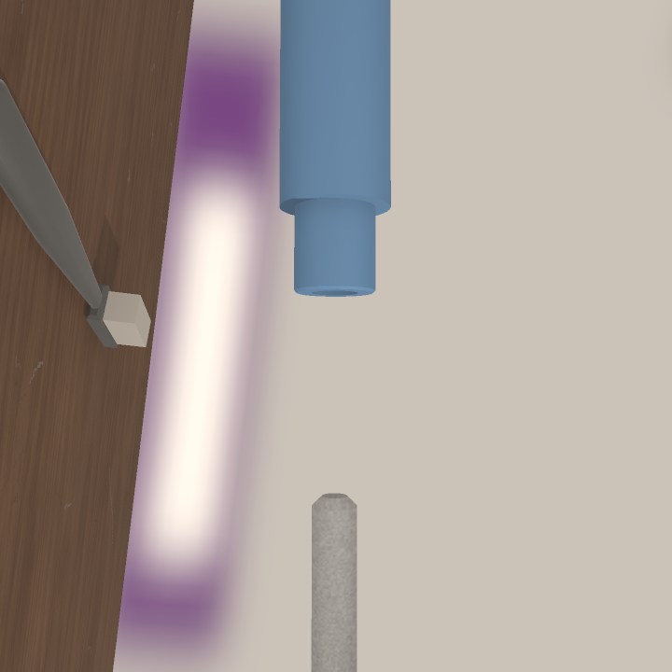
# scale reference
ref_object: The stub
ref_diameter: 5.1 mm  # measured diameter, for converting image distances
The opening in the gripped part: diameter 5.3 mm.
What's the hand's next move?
It's lined up and straight, so guide it straight on.
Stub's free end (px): [334, 495]
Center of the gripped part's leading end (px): [334, 293]
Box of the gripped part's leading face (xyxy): [294, 288, 375, 296]
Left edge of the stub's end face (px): [321, 495]
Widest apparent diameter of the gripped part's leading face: 81 px
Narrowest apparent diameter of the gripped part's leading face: 8 px
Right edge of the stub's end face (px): [347, 495]
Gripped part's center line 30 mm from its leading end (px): [335, 35]
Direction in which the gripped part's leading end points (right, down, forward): [0.00, 1.00, -0.03]
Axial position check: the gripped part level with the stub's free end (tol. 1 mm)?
No
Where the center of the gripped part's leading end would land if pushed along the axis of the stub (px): [334, 495]
